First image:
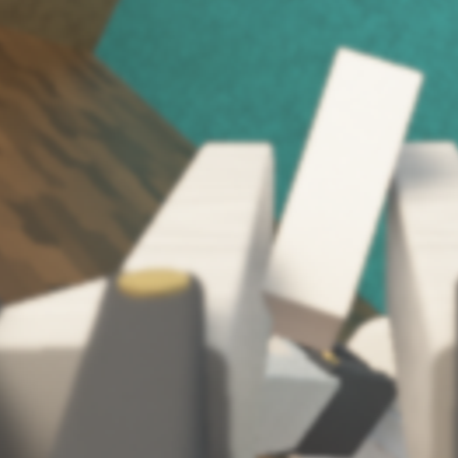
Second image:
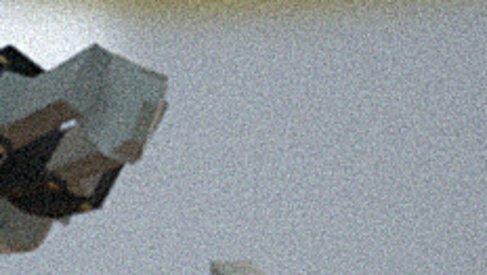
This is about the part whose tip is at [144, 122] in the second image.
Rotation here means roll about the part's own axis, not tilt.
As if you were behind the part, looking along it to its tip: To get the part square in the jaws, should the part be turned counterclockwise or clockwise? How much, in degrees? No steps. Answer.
18° counterclockwise
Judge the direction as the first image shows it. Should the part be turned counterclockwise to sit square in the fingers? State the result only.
Yes
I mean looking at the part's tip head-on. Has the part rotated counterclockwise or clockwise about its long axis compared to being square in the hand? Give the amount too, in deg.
18° counterclockwise
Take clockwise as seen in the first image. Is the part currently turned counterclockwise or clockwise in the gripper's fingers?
Clockwise
